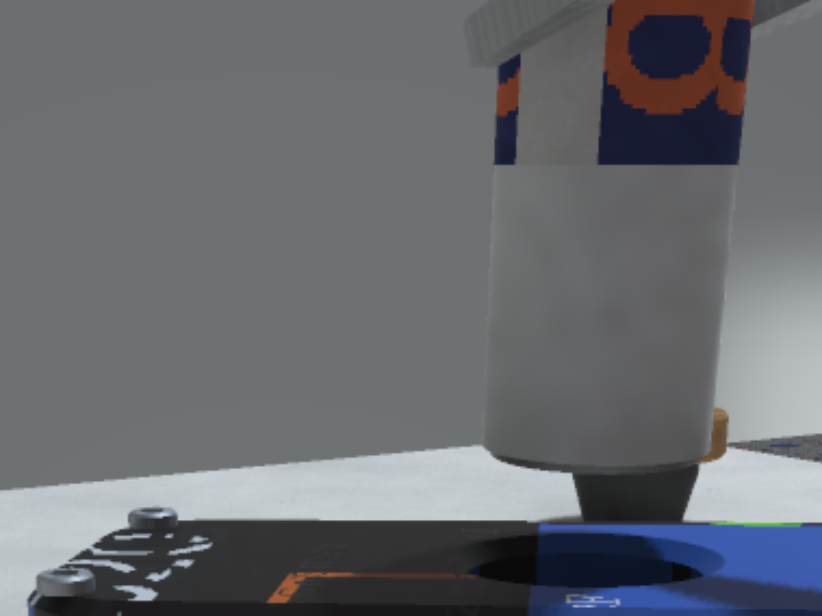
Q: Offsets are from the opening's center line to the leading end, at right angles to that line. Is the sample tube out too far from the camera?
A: Yes

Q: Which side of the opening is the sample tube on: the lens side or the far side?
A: the far side

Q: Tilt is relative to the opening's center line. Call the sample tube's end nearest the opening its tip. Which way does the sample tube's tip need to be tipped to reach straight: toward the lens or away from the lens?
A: Toward the lens, by 2°.

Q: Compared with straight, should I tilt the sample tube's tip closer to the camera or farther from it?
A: Closer to the camera.

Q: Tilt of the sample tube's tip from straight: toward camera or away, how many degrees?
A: Away, 2°

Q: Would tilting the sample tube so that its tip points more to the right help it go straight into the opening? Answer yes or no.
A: yes
